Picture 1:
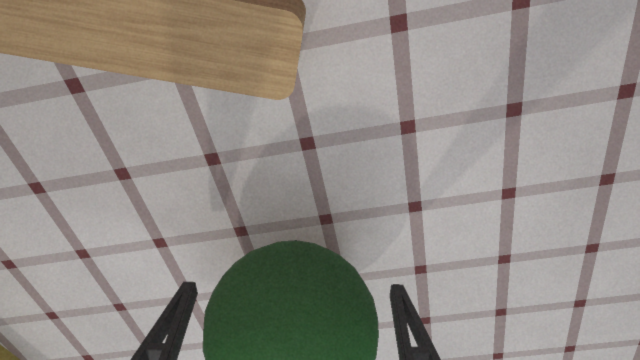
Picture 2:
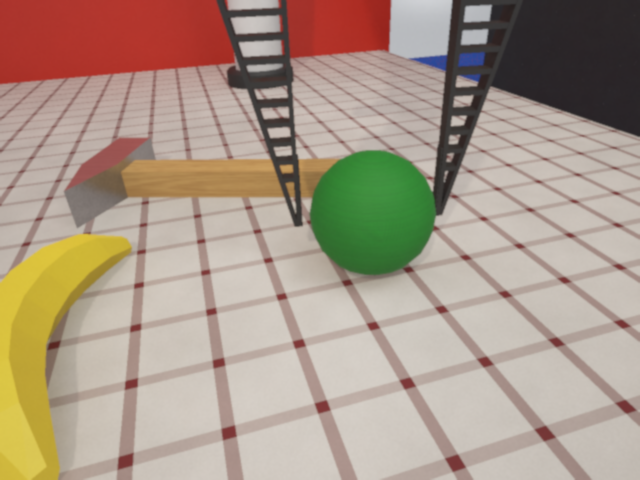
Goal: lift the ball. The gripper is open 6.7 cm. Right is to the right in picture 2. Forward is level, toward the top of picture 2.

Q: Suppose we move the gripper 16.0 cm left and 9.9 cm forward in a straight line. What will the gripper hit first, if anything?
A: The ball
